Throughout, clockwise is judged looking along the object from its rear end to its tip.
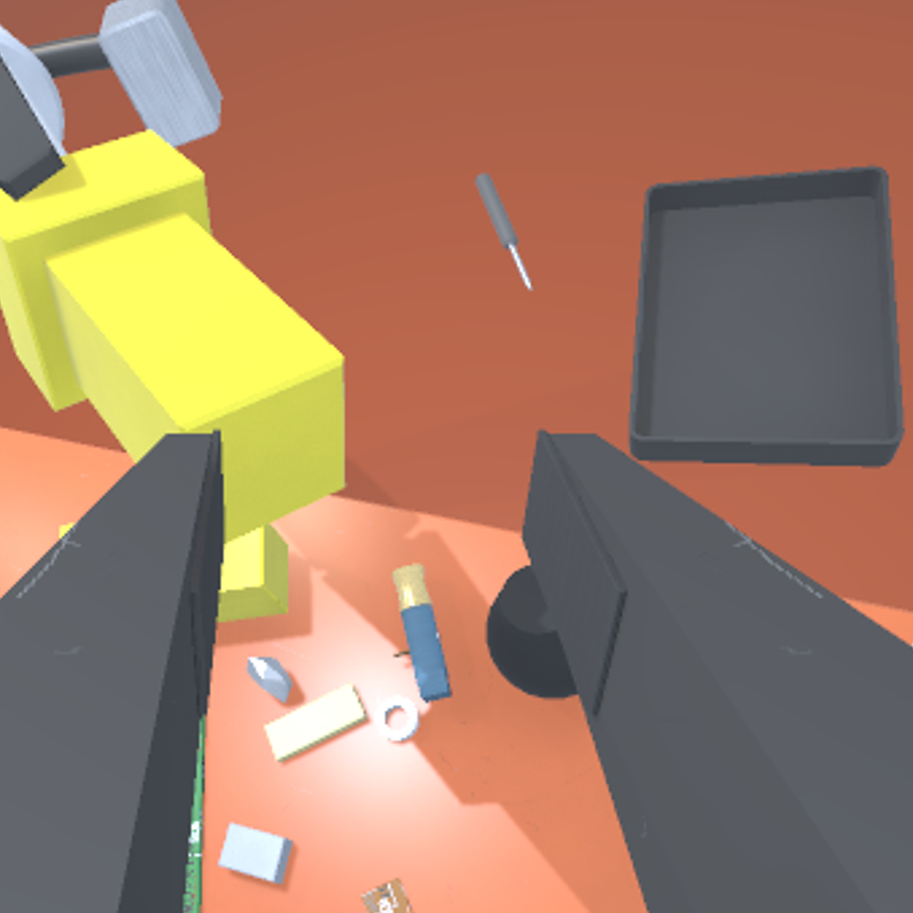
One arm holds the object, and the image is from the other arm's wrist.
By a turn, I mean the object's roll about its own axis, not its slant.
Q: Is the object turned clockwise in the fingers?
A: no
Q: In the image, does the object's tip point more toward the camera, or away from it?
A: toward
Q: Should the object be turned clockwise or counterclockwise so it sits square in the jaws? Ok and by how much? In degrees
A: clockwise, 19 deg
